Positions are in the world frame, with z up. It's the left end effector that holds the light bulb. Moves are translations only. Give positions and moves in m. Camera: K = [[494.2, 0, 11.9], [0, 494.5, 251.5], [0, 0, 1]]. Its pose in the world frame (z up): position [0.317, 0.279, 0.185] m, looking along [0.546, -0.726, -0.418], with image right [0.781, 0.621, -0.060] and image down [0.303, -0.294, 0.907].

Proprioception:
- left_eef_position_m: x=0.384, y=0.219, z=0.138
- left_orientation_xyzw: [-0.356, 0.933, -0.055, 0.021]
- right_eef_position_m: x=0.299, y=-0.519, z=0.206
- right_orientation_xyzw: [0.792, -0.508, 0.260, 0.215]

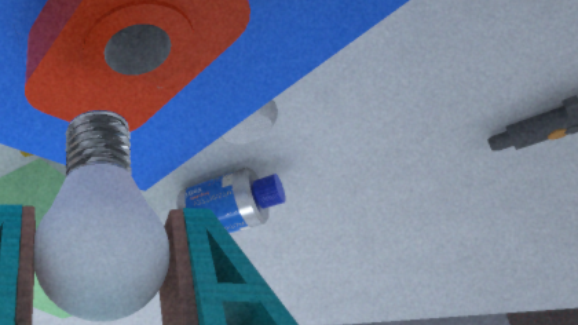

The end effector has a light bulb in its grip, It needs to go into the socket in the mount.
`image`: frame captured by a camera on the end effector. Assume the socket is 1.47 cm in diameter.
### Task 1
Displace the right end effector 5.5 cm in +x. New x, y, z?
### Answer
x=0.354, y=-0.519, z=0.206
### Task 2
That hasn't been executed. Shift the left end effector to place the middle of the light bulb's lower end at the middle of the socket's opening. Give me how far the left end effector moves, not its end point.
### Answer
x=0.004, y=0.009, z=-0.019
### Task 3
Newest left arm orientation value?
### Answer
[-0.356, 0.933, -0.055, 0.021]
